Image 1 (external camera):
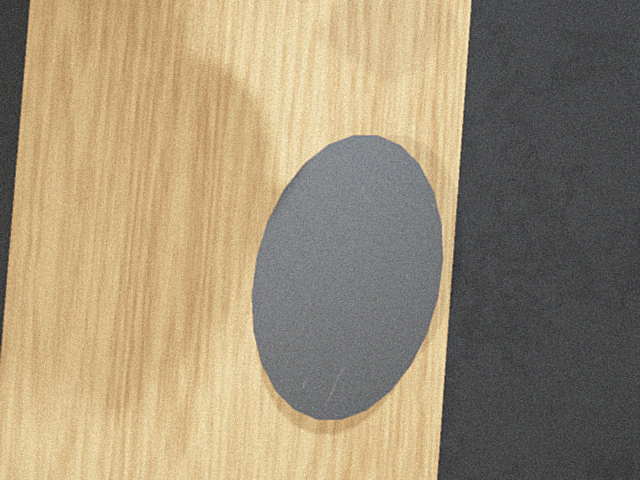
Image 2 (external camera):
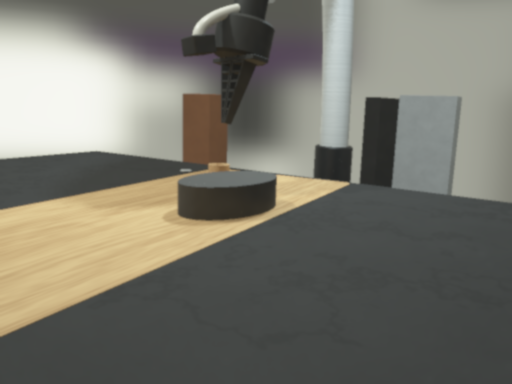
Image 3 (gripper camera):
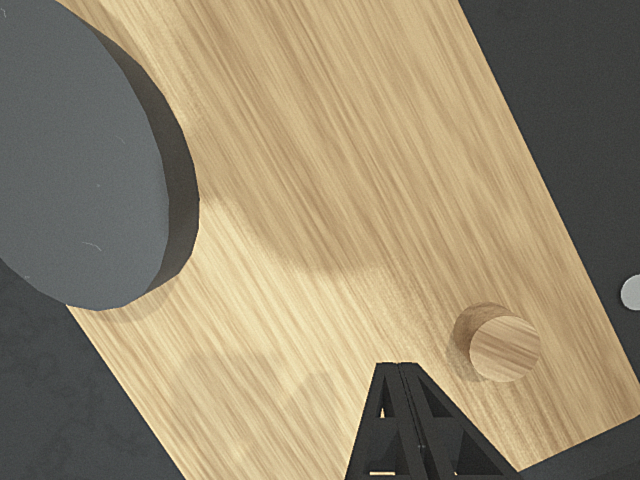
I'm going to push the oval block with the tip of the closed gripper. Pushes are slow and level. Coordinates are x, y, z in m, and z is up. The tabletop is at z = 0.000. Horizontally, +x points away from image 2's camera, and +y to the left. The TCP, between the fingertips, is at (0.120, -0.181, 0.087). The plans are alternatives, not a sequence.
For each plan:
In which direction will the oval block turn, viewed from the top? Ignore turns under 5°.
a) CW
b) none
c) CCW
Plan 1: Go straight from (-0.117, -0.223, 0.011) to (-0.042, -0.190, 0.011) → a
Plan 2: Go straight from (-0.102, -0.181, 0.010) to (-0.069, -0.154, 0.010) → a
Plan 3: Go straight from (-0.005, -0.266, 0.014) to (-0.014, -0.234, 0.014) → b
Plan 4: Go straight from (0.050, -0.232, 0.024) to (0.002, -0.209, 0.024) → b
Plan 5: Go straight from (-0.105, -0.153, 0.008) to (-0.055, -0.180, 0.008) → b
